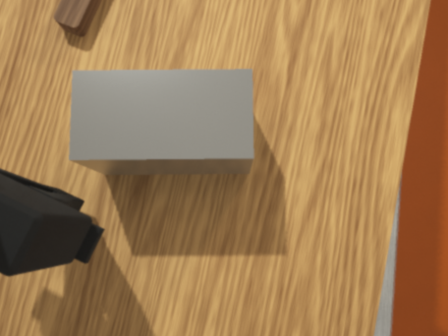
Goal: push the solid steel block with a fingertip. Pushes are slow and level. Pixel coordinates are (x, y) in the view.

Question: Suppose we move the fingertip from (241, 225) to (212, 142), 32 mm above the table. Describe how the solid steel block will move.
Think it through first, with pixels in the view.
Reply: In the view, it goes mostly up.
The center of mass is at (170, 127).
The push's line passes right of the center of mass.
Pushing up, right of the center of mass, turns it counterclockwise.
Answer: It slides, and turns counterclockwise by about 25° (seen from above).
